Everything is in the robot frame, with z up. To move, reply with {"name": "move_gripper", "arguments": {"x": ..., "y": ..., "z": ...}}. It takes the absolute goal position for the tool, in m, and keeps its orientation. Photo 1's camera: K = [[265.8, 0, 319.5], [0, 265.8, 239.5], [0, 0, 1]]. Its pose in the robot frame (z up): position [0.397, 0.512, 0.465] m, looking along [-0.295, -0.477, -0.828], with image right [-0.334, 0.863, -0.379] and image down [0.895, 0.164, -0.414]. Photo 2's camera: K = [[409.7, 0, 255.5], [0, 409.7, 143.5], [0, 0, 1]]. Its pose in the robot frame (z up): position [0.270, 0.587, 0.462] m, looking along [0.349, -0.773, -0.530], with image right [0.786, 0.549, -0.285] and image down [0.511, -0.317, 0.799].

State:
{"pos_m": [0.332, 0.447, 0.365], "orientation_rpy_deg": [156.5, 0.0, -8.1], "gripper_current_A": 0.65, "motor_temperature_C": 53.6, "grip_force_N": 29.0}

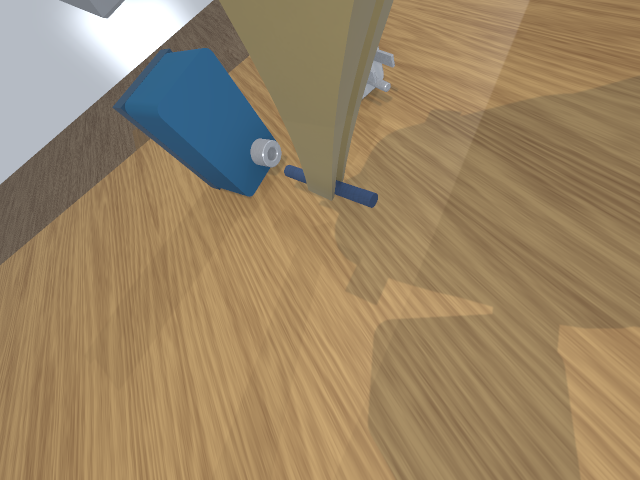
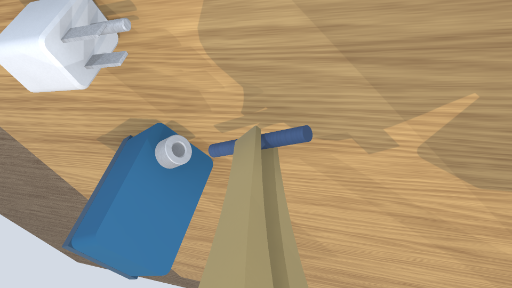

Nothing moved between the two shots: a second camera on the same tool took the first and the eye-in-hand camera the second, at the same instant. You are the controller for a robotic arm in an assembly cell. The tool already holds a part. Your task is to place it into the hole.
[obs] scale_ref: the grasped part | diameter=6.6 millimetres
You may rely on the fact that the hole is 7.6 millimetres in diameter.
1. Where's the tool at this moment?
[0.332, 0.447, 0.365]

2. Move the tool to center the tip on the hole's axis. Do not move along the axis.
{"name": "move_gripper", "arguments": {"x": 0.323, "y": 0.448, "z": 0.365}}
